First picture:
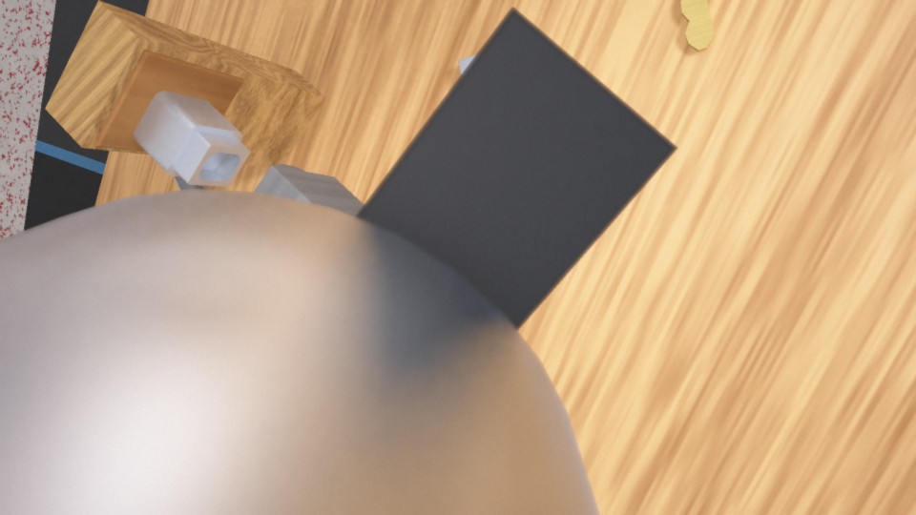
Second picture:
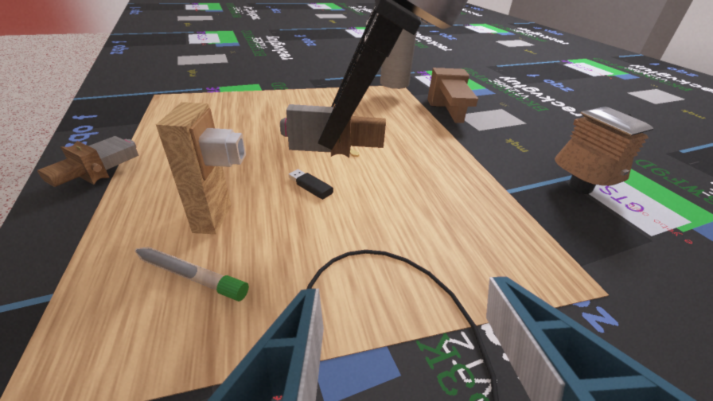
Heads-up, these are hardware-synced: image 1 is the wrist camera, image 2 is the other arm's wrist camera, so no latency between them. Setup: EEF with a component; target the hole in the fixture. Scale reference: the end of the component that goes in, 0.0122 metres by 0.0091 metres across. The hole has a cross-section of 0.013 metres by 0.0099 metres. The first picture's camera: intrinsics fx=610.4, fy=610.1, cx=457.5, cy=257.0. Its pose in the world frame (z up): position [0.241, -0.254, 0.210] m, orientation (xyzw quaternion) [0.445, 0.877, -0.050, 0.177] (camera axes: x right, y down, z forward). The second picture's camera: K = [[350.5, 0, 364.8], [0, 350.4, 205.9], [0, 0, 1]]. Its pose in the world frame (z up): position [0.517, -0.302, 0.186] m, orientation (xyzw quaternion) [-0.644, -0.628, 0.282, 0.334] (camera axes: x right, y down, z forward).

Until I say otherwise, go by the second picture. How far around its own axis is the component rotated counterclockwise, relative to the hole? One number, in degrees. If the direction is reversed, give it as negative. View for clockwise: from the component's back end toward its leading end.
-3

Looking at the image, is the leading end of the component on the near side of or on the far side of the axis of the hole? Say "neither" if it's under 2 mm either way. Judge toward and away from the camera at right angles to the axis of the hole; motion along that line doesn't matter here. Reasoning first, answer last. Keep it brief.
The second picture: leading end at (281, 126), hole at (241, 148)
The first picture: leading end at (279, 175), hole at (220, 167)
Let g be the gap along the axis, d the offset away from the second picture's camera, and s the offset downward in the second picture
s ≈ -16.3 mm
In the second picture it looks 25.7 mm out along the axis: 0.95 g + 0.32 d + 0.01 s = 25.7
In the first picture it looks -9.2 mm across the axis (down is positive): -1.0 d + 0.02 s = -9.2
Solving: g = 24.2 mm, d = 8.9 mm
So: far side

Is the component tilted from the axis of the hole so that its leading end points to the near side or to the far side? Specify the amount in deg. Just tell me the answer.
0°

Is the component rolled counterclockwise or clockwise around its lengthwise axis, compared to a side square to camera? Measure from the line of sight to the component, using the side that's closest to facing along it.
counterclockwise

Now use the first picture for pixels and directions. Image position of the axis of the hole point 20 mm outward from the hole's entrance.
(264, 210)

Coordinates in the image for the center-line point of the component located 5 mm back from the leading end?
(292, 187)

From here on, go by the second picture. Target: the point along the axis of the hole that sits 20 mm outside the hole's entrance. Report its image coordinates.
(271, 150)

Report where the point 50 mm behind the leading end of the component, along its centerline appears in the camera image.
(353, 131)

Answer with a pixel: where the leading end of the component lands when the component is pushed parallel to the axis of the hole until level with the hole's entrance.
(245, 124)

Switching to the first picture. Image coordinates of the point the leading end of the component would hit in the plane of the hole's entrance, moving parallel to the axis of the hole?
(220, 119)

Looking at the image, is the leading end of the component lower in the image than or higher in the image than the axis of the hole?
higher
